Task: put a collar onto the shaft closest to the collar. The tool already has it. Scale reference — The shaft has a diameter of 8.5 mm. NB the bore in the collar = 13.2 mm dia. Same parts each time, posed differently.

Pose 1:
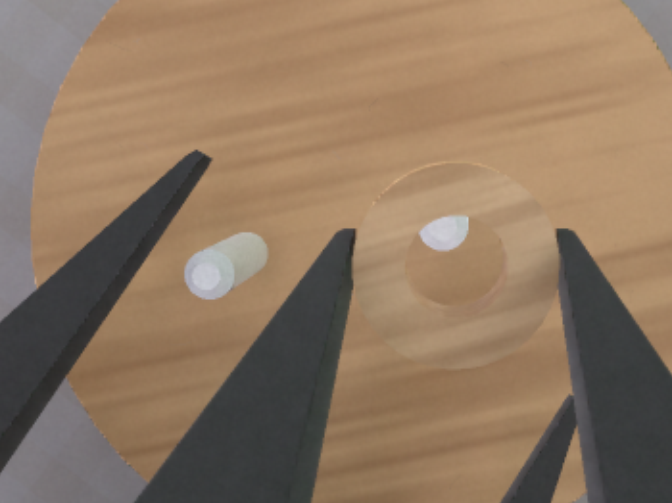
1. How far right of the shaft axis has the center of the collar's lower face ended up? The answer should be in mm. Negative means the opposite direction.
2.5
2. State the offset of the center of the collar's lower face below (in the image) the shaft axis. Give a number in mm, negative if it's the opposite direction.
1.2
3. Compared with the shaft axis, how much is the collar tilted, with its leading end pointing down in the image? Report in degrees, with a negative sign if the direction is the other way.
0
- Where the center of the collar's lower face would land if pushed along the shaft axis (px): (457, 234)
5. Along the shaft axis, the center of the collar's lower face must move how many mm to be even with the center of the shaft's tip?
Unclear from nearly end-on: roughly 15 to 30 mm. A side view would settle it.

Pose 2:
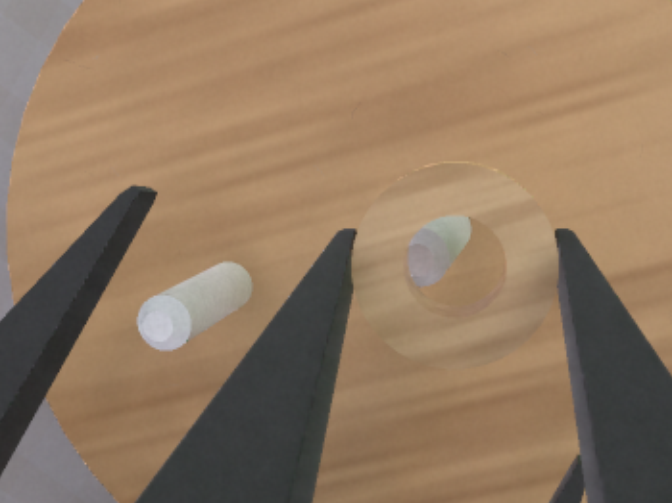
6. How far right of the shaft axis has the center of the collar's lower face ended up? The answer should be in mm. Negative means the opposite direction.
5.9
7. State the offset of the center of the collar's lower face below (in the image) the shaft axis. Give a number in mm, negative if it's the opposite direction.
-0.9
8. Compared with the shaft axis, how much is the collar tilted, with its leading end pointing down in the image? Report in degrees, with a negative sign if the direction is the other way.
3
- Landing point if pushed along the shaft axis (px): (458, 254)
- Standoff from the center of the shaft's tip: 2.6 mm

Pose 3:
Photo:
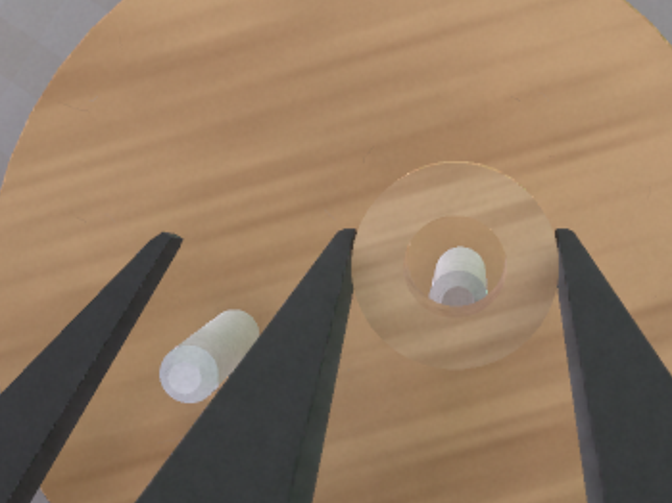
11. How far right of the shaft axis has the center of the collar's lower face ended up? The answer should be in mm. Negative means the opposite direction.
-0.2
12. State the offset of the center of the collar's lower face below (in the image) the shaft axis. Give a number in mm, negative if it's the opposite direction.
-6.9
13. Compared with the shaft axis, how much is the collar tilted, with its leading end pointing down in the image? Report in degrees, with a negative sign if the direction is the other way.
0
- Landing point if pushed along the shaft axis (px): (456, 253)
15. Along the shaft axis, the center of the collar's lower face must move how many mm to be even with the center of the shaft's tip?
Unclear from nearly end-on: roughly 0 to 8 mm. A side view would settle it.
